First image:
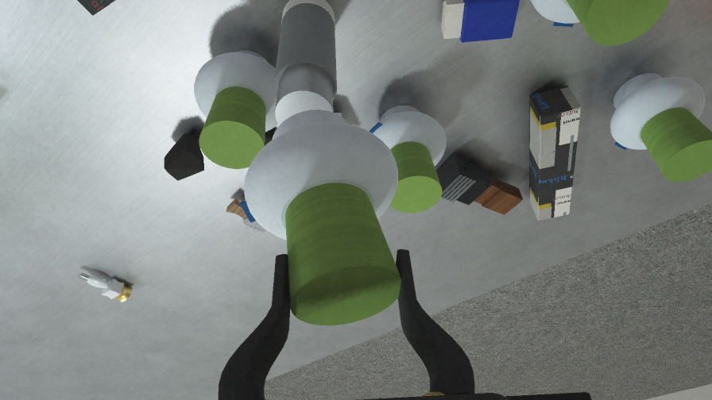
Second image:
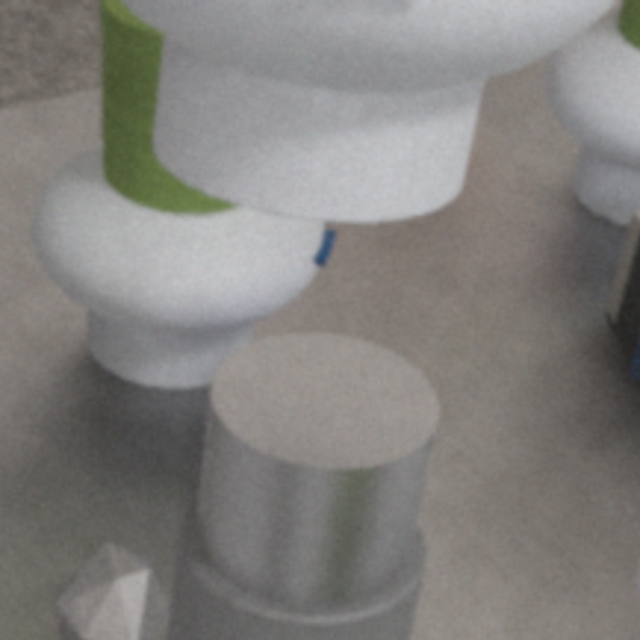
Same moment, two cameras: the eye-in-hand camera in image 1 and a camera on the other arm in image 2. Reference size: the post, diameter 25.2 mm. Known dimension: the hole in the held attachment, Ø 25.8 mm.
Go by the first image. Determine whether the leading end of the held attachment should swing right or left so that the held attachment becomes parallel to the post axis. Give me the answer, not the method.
Right
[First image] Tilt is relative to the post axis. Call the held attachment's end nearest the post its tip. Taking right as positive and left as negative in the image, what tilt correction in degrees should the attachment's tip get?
9°
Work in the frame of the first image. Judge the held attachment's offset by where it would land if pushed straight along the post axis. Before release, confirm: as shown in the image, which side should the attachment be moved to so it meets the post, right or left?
Left
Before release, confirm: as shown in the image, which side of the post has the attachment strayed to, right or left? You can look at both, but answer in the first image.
Right
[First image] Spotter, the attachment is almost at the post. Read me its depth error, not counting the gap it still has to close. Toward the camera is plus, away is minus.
+6.2 mm
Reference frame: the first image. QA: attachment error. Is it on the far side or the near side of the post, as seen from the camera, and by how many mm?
Near side, 6.2 mm
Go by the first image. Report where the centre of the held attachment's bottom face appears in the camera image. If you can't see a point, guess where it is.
x=313, y=142
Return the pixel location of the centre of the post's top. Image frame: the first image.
x=304, y=115
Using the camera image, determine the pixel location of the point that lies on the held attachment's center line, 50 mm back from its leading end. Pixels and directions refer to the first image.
x=336, y=246
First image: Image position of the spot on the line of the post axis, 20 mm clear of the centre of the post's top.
x=303, y=145
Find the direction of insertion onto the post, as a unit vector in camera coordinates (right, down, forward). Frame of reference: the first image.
[-0.05, -0.74, 0.67]
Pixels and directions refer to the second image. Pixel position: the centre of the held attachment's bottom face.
x=306, y=162
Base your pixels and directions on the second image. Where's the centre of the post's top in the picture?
x=325, y=398
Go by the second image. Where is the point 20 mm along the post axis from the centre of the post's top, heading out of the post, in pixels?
x=350, y=237
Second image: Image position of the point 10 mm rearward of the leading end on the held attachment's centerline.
x=322, y=64
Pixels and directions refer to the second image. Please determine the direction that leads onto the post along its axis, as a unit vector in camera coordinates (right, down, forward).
[-0.04, 0.70, 0.72]
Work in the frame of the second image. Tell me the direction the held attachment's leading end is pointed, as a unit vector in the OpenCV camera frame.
[-0.09, 0.79, 0.60]
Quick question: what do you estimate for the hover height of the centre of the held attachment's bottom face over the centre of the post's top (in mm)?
25.1 mm
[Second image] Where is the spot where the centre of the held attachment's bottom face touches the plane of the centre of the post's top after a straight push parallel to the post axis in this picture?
x=278, y=366
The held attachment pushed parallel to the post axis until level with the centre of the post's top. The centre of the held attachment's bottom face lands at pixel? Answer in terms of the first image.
x=313, y=104
